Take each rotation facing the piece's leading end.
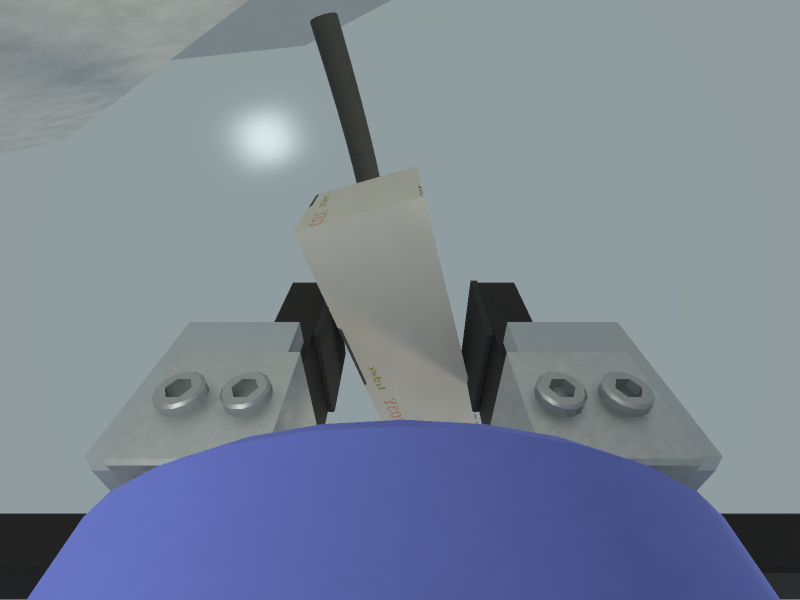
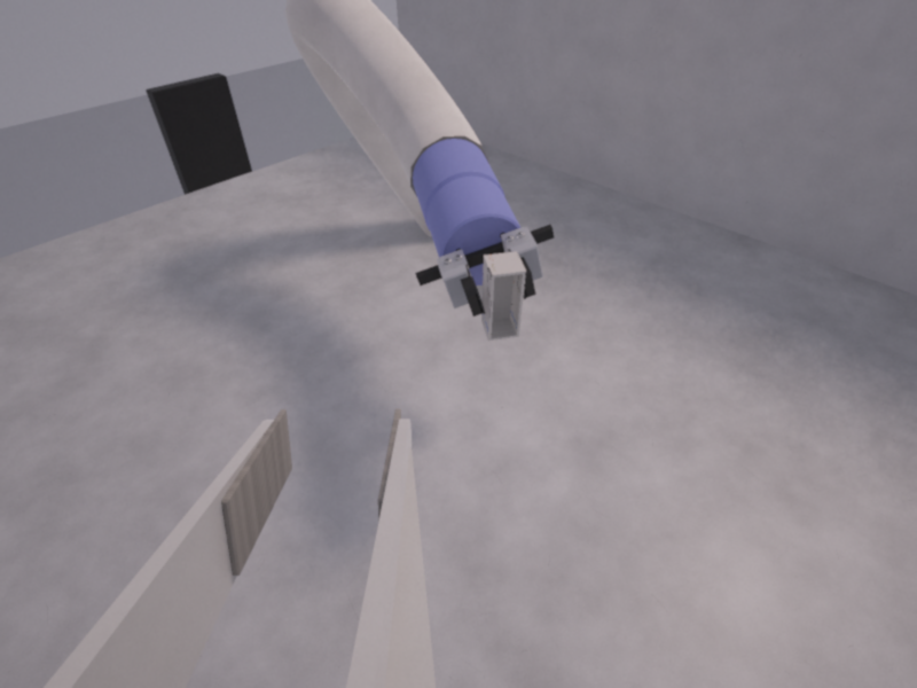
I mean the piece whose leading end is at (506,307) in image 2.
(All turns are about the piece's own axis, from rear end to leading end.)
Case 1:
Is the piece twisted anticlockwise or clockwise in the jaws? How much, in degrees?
clockwise, 15 deg
